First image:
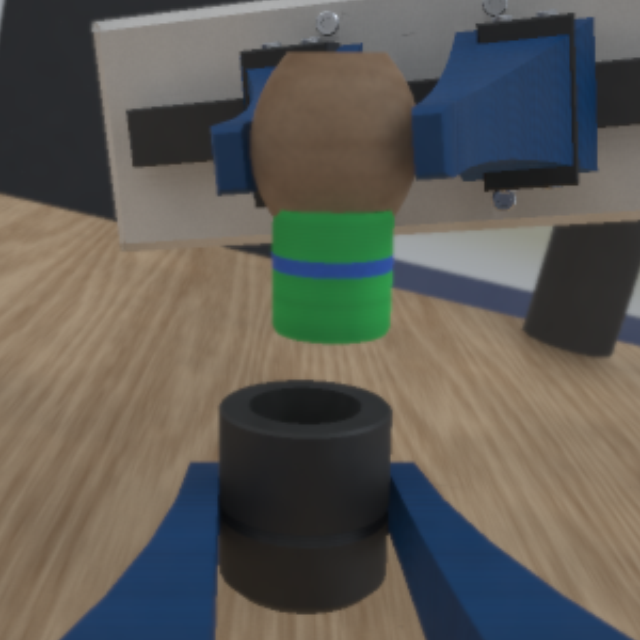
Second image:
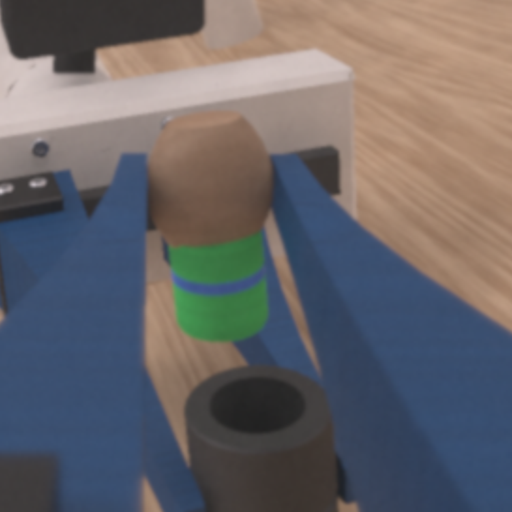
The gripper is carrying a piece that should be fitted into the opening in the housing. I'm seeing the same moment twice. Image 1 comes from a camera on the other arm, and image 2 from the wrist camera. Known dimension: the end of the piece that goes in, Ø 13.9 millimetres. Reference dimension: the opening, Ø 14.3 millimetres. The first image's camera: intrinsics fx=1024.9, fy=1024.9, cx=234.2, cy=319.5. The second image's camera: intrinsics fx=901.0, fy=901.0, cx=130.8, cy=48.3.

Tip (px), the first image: [330, 329]
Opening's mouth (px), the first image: [305, 404]
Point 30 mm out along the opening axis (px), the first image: [309, 165]
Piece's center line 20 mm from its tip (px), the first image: [334, 158]
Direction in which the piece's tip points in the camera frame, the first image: [0.00, 0.97, 0.24]
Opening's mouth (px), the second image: [256, 403]
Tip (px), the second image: [222, 319]
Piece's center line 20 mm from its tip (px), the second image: [211, 195]
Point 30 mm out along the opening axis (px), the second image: [240, 214]
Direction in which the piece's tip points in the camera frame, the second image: [0.10, 0.98, 0.20]
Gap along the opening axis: 11.4 mm
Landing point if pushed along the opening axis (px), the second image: [228, 386]
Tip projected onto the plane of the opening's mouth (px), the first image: [328, 420]
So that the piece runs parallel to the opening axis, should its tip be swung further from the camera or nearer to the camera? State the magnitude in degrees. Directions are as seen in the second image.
0°
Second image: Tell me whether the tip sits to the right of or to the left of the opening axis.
Left
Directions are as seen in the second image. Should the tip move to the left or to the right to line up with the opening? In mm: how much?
4.1 mm right
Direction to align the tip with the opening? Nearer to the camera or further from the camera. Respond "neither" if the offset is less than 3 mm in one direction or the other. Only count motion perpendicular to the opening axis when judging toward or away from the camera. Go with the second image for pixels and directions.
Nearer
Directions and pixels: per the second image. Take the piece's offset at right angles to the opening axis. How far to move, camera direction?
4.8 mm toward the camera.
